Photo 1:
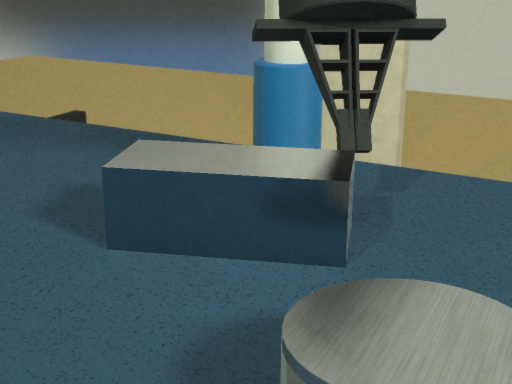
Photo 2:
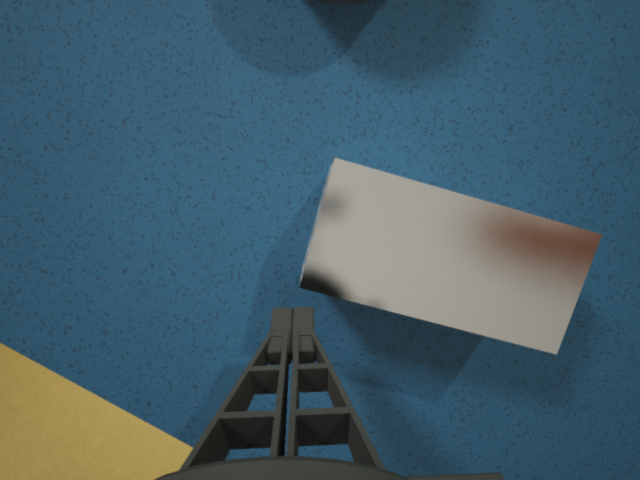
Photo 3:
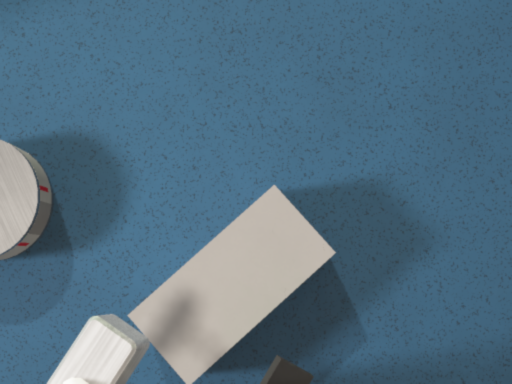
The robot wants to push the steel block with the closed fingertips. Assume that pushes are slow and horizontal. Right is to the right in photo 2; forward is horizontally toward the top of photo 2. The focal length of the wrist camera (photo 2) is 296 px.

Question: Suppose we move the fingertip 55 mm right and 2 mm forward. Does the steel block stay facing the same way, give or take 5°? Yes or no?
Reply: Yes

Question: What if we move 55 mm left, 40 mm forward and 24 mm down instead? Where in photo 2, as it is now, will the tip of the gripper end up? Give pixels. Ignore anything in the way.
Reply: (193, 226)

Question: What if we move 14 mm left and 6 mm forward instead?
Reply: (264, 301)

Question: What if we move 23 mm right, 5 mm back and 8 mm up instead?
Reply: (343, 328)
